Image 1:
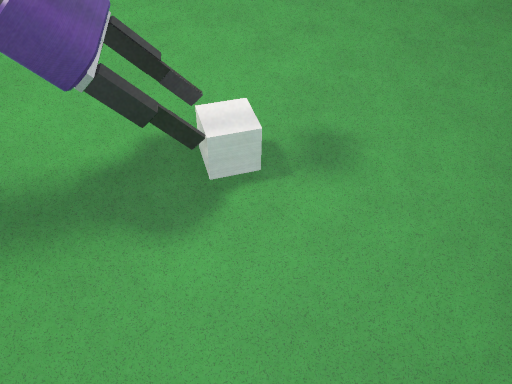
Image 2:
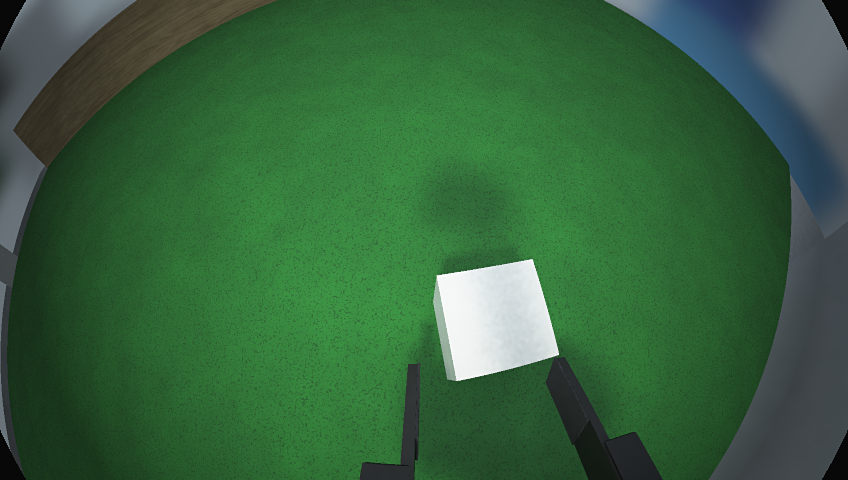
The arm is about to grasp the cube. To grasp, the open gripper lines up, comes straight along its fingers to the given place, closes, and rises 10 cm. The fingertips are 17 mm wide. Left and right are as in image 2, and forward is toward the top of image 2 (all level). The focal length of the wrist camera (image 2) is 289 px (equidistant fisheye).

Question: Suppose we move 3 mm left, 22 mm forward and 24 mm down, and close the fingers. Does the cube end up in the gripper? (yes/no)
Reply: no

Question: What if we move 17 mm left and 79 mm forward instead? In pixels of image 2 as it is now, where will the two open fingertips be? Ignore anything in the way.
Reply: (388, 216) and (499, 218)

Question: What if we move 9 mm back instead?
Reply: (420, 395) and (550, 388)
